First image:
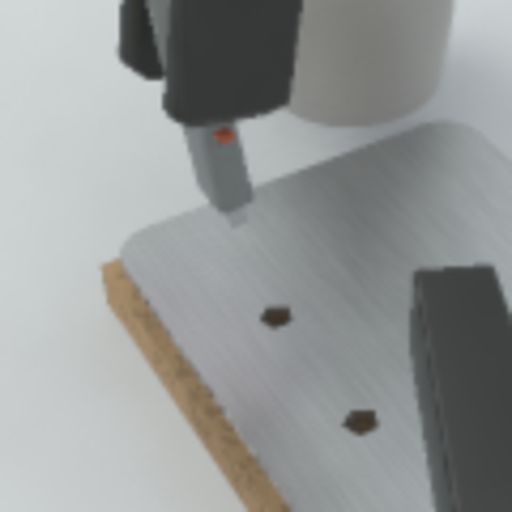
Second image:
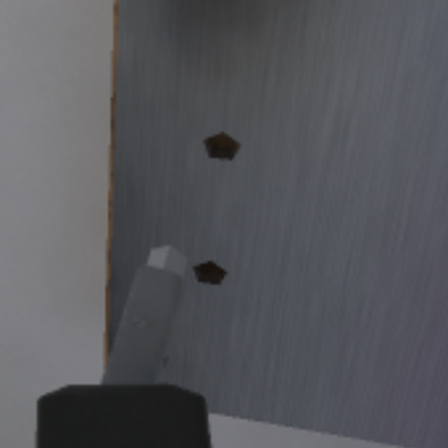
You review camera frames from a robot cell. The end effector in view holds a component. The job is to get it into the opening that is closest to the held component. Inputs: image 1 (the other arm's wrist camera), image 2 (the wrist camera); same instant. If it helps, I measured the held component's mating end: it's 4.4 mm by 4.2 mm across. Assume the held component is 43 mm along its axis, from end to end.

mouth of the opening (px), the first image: [276, 316]
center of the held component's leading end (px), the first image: [232, 218]
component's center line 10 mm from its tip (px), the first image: [219, 165]
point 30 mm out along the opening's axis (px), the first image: [261, 154]
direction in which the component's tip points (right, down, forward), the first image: [0.18, 0.70, 0.69]
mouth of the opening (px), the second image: [221, 146]
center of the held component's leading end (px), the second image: [169, 257]
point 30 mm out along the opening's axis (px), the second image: [204, 333]
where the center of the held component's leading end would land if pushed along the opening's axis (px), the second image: [185, 139]
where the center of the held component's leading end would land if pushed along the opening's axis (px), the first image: [245, 327]

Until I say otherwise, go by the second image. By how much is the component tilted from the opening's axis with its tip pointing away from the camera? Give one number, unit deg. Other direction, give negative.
-1.7

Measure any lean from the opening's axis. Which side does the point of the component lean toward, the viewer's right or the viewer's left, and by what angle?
The viewer's right, 6.9°

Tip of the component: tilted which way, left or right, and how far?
6.9° to the right

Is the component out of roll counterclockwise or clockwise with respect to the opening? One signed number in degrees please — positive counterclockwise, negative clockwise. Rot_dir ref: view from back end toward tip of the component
0.0
